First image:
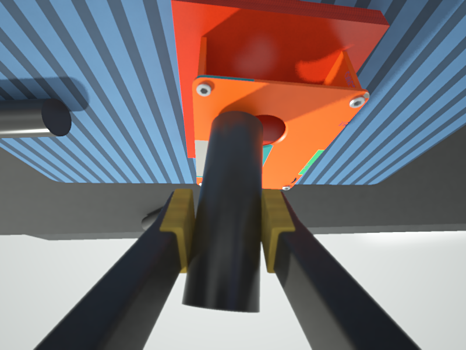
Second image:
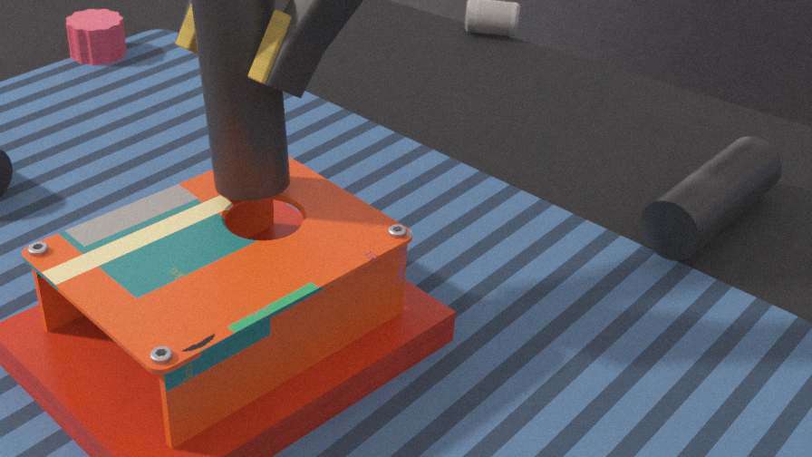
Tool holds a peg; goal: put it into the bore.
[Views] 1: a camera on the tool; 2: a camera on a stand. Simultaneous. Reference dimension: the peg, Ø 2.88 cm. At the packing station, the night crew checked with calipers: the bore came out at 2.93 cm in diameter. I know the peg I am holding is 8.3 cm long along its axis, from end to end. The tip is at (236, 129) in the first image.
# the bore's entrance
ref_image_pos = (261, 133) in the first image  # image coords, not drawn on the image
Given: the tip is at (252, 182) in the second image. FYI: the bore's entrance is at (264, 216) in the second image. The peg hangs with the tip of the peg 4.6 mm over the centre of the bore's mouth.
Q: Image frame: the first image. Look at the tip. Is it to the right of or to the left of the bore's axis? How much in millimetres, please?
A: 13.6 mm left

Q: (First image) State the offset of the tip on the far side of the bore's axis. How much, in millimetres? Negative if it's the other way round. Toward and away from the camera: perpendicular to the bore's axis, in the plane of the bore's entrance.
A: -10.5

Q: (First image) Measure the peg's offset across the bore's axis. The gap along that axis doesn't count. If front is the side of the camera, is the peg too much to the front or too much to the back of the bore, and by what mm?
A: Too much to the front, 10.5 mm.

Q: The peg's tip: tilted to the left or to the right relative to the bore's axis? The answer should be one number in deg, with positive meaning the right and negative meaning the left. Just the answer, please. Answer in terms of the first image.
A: 5

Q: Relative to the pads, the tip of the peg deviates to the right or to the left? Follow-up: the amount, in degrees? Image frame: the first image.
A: 5° right

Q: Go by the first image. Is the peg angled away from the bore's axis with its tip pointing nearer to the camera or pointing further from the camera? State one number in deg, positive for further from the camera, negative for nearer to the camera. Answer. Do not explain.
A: 1

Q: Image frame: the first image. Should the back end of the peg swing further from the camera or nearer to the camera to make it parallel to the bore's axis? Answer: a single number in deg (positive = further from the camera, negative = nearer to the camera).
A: 1
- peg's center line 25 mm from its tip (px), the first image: (233, 169)
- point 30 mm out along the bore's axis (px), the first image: (265, 178)
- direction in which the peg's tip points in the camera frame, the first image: [0.09, -0.88, 0.47]
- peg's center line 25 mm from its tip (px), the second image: (246, 122)
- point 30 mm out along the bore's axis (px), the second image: (261, 146)
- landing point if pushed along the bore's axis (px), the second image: (253, 192)
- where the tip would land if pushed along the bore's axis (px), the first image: (236, 123)

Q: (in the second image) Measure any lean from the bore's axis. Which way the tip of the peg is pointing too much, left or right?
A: It points too much to the right.

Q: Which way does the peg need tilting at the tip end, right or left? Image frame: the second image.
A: Left

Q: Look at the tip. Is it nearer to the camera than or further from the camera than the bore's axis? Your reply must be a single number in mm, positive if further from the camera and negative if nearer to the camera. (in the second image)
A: 16.7
